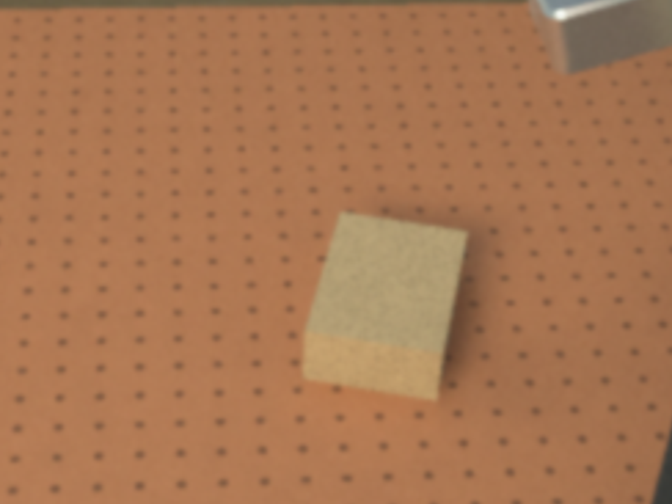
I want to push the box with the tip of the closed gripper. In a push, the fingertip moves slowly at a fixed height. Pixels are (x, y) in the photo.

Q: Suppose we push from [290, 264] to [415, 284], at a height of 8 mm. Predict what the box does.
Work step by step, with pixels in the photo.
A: In the photo, it goes mostly right.
The center of mass is at [387, 303]. Projected to the push's height, it's at [386, 311].
The push's line passes above the center of mass.
Pushing right, above the center of mass, turns it clockwise.
Answer: It slides, and turns clockwise by about 45° (seen from above).
